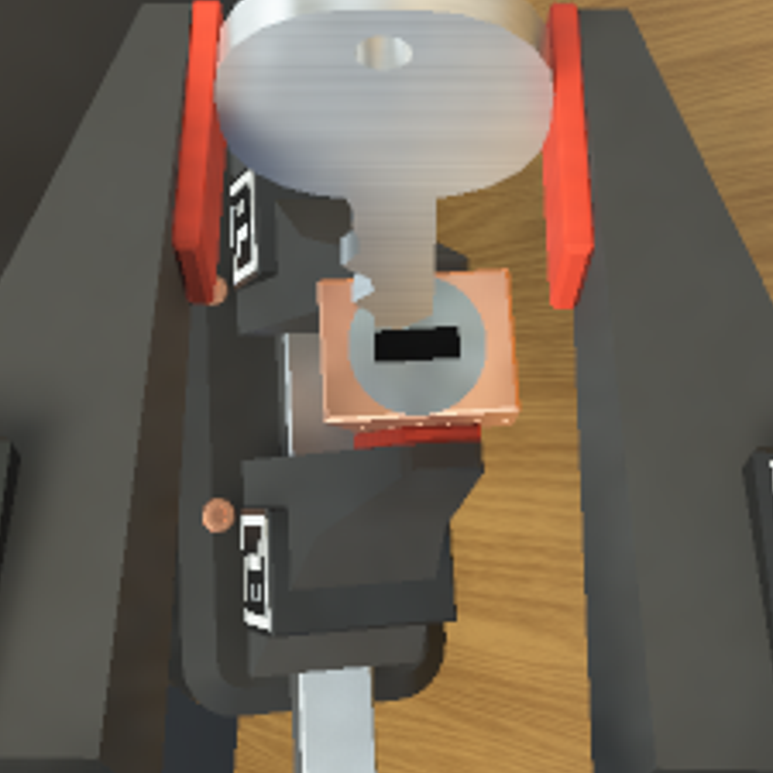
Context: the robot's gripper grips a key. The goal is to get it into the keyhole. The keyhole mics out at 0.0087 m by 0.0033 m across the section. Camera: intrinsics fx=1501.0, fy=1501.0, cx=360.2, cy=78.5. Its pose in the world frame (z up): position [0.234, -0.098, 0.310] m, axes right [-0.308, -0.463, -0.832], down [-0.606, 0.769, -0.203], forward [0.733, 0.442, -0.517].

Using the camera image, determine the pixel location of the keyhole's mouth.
(417, 344)
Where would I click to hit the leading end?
(388, 315)
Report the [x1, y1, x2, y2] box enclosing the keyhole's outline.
[373, 325, 461, 363]
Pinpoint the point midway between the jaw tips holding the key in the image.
(384, 36)
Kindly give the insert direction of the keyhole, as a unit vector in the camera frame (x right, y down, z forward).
[0.08, 0.25, 0.96]
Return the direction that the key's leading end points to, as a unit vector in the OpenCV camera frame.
[0.02, 0.58, 0.81]
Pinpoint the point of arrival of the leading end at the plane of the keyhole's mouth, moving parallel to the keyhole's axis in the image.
(396, 328)
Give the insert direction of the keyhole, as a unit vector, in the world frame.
[0.53, 0.58, -0.62]
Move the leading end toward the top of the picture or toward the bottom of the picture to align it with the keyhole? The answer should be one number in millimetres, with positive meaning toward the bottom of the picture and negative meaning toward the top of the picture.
+2
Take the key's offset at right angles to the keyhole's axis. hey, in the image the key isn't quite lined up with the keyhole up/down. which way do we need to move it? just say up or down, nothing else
down
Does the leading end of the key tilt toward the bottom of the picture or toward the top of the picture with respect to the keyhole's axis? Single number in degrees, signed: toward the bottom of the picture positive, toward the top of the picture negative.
+21
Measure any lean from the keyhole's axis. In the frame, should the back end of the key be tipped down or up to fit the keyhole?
down
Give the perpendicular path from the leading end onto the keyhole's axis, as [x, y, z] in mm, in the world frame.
[-2.0, 0.0, -1.7]
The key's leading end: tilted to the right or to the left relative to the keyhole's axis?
left
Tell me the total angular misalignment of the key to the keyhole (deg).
21°
